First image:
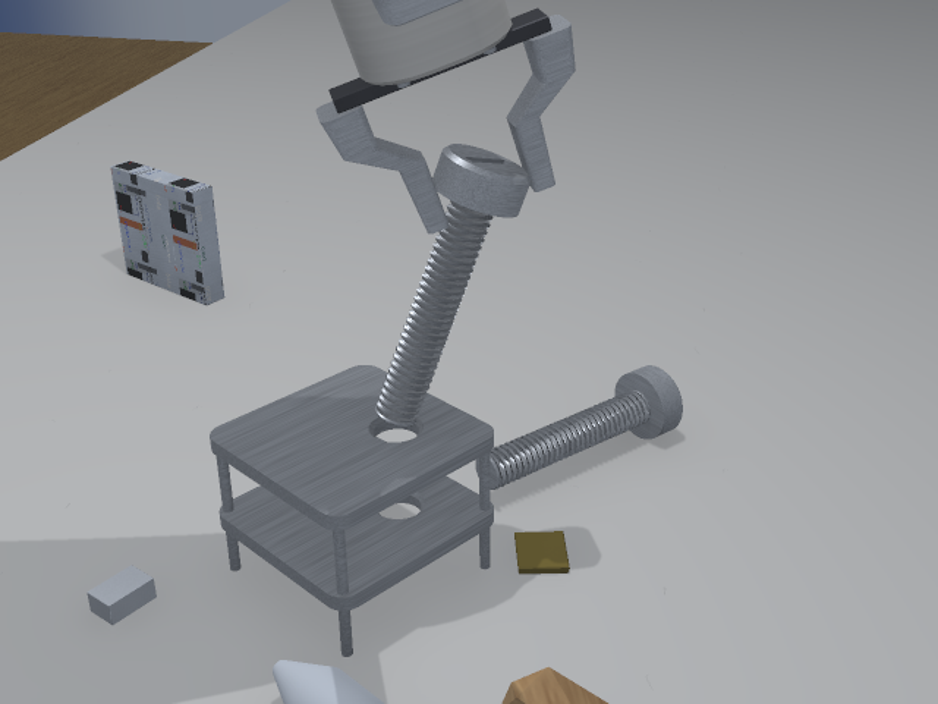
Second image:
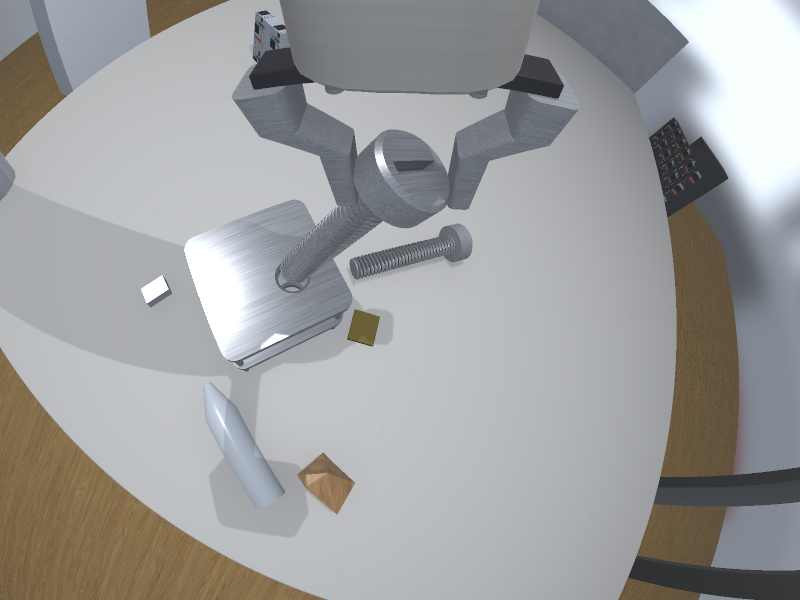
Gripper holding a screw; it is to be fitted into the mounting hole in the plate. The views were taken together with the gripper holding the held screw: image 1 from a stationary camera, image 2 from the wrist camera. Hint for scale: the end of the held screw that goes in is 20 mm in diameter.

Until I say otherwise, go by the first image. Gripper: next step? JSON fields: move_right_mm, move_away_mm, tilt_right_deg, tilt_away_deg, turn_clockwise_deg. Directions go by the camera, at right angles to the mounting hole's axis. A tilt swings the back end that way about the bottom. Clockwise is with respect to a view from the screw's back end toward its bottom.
{"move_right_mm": 0.2, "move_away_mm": -2.1, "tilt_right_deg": -20, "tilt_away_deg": -3, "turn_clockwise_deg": 0}
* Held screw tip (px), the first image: [395, 416]
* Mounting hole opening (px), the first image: [396, 427]
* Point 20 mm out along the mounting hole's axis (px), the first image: [394, 387]
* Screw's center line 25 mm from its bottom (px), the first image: [413, 367]
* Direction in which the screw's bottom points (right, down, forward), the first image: [-0.33, 0.87, 0.37]
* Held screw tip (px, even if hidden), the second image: [293, 270]
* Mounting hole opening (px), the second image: [292, 275]
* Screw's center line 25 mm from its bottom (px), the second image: [309, 256]
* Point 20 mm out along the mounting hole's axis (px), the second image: [293, 263]
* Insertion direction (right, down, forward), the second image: [-0.32, 0.32, 0.89]
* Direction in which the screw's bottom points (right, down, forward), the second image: [-0.63, 0.26, 0.73]
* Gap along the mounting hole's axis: 5 mm
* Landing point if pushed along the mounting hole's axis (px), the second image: [293, 273]
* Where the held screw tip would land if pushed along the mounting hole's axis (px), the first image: [395, 425]
